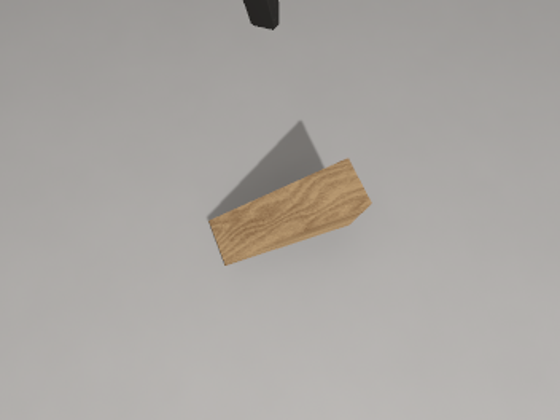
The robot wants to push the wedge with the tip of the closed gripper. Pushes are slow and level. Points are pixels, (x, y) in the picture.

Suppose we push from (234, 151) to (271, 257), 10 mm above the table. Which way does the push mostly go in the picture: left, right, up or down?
down

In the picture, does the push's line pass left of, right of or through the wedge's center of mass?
Left of it

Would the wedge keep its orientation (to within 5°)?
No.
